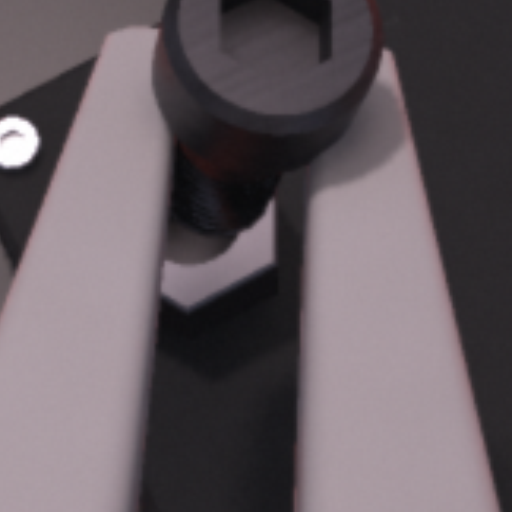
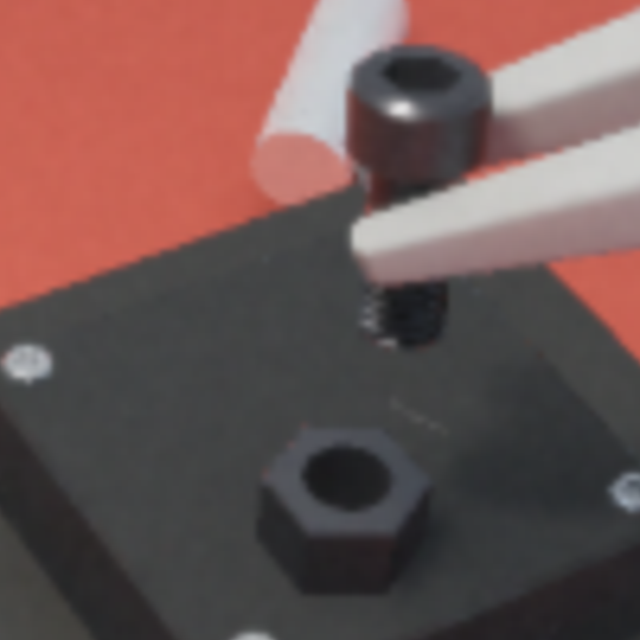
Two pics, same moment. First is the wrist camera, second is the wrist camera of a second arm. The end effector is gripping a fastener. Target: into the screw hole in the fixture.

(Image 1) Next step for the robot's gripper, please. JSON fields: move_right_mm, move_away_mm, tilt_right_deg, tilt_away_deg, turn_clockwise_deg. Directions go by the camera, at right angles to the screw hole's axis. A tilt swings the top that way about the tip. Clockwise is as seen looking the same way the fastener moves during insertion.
{"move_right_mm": -2.5, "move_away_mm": 4.8, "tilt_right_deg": -9, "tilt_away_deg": 0, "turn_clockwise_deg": 0}
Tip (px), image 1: (214, 185)
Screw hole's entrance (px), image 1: (189, 213)
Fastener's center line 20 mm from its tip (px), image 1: (249, 93)
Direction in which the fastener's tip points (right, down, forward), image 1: [-0.04, 0.37, 0.93]
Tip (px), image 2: (401, 328)
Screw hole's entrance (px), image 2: (347, 478)
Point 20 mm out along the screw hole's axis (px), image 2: (362, 351)
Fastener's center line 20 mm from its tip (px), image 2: (413, 173)
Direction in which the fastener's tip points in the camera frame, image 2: [-0.01, 0.80, 0.61]
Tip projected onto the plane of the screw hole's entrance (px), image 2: (384, 460)
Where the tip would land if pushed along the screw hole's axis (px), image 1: (219, 257)

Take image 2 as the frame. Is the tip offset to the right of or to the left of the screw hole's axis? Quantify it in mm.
4.0 mm right

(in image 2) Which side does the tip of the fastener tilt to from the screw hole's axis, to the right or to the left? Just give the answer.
Right

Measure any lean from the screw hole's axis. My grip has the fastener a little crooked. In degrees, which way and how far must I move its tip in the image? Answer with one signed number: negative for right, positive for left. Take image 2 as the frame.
2.1°

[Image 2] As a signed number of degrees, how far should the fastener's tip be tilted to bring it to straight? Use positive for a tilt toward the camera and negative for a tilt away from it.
-8.8°

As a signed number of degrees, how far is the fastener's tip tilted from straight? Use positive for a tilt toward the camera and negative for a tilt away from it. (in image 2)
+8.8°
